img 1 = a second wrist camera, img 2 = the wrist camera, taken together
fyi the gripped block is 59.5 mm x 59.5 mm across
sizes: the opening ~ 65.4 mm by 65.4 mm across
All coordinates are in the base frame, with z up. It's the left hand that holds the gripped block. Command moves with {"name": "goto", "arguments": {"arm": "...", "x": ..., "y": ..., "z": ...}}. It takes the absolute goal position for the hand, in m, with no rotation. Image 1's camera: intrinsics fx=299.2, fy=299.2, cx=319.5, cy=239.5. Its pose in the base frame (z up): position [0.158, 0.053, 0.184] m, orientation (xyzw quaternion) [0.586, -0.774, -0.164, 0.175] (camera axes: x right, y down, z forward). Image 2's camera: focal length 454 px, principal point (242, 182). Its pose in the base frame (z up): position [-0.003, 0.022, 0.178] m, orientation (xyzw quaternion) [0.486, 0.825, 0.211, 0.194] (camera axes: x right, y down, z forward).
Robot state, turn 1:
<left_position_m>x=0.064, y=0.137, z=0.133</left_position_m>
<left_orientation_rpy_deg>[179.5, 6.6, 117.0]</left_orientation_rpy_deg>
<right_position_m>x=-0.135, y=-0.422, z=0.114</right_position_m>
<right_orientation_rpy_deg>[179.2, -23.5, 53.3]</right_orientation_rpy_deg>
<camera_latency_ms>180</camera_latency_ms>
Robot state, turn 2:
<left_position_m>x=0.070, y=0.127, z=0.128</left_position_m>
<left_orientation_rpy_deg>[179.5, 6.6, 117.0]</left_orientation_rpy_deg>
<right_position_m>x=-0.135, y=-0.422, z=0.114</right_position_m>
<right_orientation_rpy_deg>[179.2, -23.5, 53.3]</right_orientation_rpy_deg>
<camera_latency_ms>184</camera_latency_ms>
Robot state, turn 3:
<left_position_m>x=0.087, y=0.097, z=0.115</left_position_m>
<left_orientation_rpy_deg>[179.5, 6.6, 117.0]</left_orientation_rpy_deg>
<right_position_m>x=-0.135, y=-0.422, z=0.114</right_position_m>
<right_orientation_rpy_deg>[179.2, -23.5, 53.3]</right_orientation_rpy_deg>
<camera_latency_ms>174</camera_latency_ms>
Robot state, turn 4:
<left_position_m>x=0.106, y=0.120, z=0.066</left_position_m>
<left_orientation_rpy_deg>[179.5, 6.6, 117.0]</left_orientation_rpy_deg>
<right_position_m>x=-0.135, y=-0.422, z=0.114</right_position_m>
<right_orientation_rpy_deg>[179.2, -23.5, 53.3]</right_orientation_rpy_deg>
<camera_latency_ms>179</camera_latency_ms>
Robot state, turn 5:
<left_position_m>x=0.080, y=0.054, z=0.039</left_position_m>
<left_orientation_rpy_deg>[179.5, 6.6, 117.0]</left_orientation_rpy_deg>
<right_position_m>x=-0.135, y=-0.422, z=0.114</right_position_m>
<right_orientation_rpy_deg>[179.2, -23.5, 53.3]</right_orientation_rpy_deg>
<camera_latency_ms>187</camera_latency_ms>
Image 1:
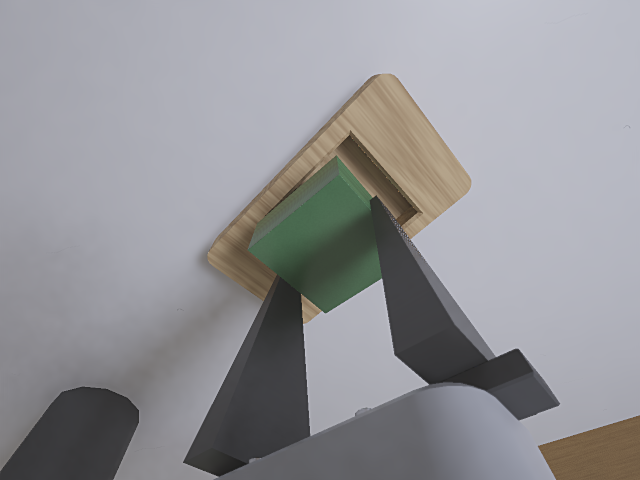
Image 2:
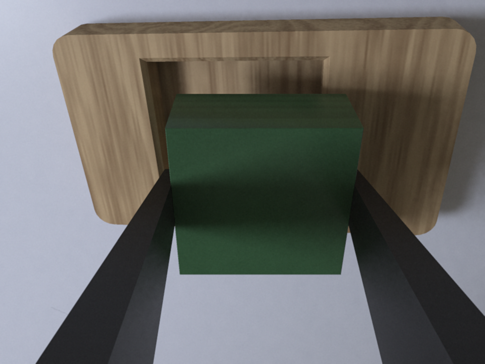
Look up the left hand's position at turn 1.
x=0.064, y=0.137, z=0.133
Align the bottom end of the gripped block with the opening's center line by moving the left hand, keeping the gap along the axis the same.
{"name": "goto", "arguments": {"arm": "left", "x": 0.080, "y": 0.043, "z": 0.039}}
